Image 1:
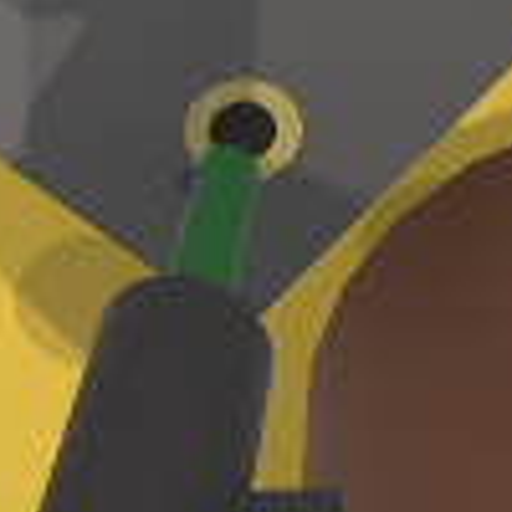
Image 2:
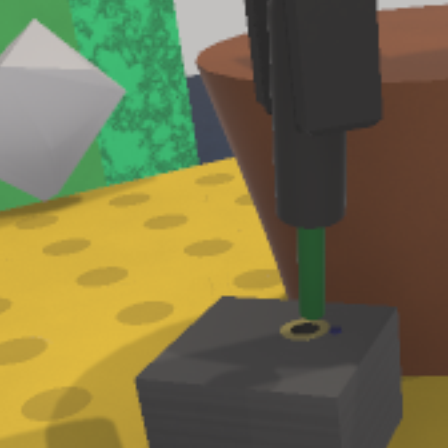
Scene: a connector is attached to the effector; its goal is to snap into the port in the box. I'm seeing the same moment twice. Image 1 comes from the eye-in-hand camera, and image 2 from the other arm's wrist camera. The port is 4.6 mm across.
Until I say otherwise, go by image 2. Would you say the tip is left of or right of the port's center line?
right
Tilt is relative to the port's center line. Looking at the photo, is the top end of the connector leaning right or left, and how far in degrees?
Right, 4°
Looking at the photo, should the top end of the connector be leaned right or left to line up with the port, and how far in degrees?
Left, 4°
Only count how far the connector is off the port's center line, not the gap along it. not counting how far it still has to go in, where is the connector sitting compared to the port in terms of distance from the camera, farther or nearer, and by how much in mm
nearer, 0.7 mm
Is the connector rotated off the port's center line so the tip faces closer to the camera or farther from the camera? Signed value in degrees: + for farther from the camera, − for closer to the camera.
+12
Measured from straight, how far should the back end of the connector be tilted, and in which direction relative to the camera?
12°, away from the camera
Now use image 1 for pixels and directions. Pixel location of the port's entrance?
(243, 130)
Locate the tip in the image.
(229, 166)
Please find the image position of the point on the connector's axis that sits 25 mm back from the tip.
(161, 442)
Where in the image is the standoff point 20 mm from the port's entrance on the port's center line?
(272, 330)
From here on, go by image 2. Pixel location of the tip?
(312, 315)
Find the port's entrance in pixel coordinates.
(304, 329)
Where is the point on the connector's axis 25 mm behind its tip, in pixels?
(310, 165)
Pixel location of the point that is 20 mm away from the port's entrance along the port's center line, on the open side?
(291, 204)
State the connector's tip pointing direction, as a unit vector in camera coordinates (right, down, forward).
[-0.01, 0.75, 0.66]
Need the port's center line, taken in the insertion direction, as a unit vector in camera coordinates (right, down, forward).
[0.08, 0.86, 0.51]
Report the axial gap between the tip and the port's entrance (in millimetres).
2.5 mm
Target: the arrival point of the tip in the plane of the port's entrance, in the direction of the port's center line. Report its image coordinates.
(313, 330)
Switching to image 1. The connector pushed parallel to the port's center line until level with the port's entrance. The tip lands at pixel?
(226, 145)
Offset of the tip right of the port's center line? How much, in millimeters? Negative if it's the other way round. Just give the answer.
-1.2
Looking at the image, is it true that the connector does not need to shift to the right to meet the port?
No
